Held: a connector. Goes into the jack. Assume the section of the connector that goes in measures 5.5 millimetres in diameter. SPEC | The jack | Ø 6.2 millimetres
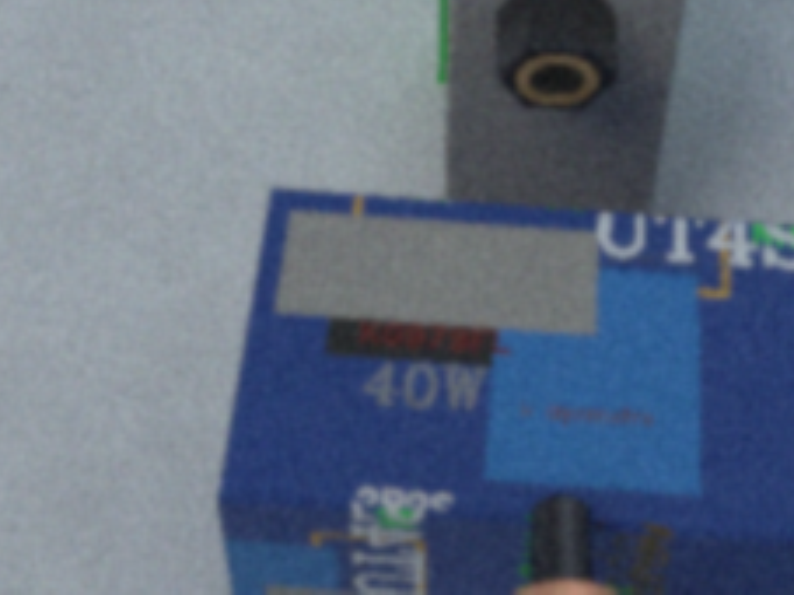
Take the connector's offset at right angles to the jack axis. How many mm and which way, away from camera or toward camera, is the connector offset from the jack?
1.1 mm toward the camera.
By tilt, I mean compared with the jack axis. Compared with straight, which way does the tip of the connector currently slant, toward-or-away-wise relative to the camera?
Away from the camera
